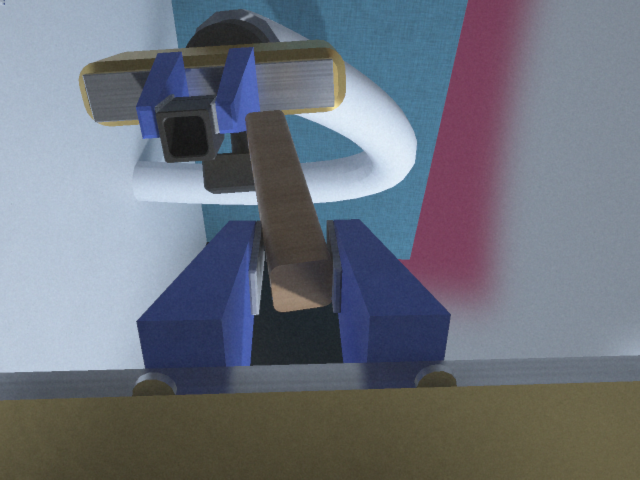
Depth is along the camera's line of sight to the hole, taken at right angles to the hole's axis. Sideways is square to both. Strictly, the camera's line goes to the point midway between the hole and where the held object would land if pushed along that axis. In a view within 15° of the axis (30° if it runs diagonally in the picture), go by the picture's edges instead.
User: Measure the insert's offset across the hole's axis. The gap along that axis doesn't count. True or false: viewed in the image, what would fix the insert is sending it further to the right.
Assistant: False
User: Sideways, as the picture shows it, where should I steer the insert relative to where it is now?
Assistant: Further left
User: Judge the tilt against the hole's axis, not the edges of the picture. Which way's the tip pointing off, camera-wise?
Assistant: Toward the camera.
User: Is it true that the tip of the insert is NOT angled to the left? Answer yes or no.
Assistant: no
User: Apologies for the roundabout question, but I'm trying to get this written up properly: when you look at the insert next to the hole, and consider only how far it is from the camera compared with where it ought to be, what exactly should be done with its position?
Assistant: Move it farther from the camera
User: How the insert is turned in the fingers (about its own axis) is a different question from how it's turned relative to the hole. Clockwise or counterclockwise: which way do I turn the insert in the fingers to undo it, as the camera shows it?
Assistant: clockwise
